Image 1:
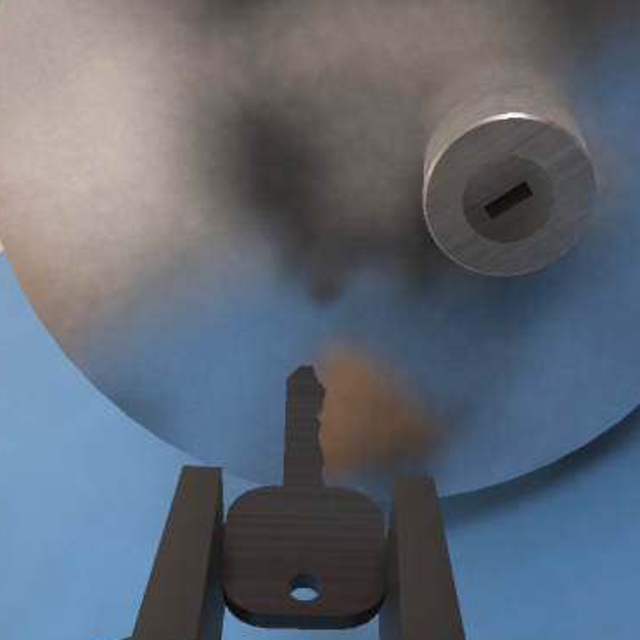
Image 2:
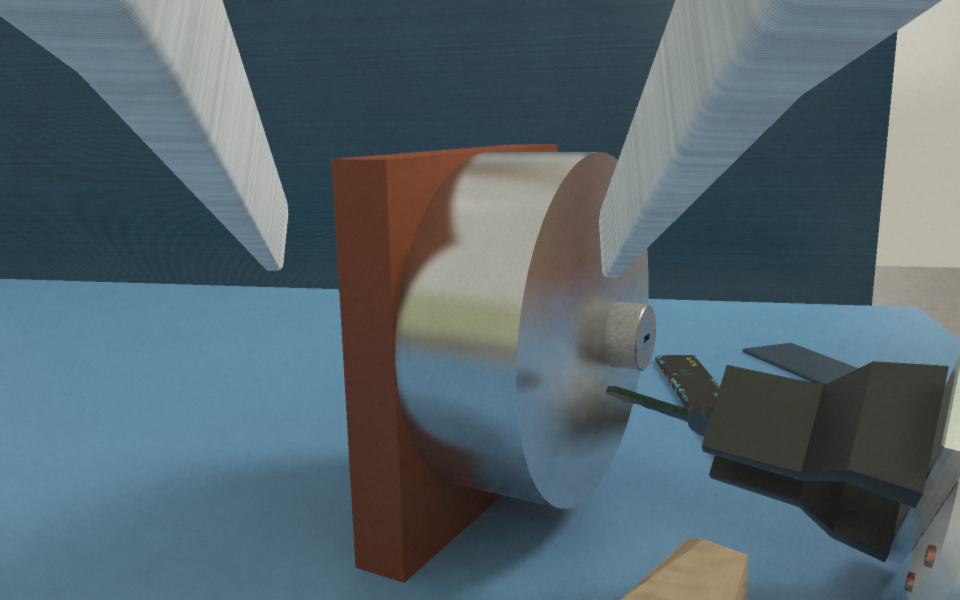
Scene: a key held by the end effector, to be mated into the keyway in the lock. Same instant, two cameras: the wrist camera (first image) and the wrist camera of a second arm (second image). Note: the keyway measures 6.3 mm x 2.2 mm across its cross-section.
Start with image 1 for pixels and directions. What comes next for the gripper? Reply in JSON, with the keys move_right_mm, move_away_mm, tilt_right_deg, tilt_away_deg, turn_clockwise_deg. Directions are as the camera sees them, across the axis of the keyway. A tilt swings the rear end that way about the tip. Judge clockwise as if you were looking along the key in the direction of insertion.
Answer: {"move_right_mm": 26.7, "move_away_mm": -28.5, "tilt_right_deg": -6, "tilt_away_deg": -8, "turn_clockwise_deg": -40}
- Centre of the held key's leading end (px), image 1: (306, 370)
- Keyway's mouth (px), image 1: (508, 200)
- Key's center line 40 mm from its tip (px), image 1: (304, 586)
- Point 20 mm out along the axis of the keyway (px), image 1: (518, 271)
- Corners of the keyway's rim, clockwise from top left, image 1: (483, 206), (525, 180), (533, 194), (492, 219)
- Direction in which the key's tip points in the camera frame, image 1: [-0.02, -0.72, 0.69]
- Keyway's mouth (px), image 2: (646, 337)
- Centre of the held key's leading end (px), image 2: (607, 389)
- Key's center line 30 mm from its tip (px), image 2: (707, 422)
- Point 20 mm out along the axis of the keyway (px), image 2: (706, 345)
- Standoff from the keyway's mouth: 0 mm
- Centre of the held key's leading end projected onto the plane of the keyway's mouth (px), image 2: (606, 389)
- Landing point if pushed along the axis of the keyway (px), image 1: (307, 369)
